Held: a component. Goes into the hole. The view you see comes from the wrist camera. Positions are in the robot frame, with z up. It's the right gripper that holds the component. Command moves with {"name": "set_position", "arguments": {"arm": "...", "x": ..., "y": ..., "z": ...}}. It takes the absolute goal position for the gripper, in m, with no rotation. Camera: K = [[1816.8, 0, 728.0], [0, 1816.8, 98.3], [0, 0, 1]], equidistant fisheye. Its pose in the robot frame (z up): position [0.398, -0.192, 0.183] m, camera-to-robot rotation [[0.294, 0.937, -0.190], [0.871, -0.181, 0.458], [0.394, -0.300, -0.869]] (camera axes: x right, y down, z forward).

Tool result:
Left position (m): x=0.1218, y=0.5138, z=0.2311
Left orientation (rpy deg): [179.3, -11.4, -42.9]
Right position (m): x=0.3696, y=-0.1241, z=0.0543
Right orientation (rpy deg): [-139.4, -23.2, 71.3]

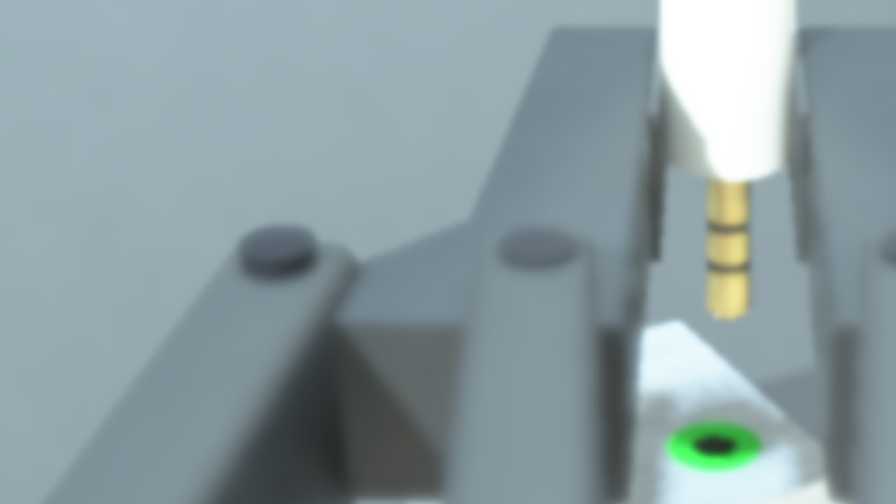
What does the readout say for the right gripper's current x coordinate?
0.3696 m
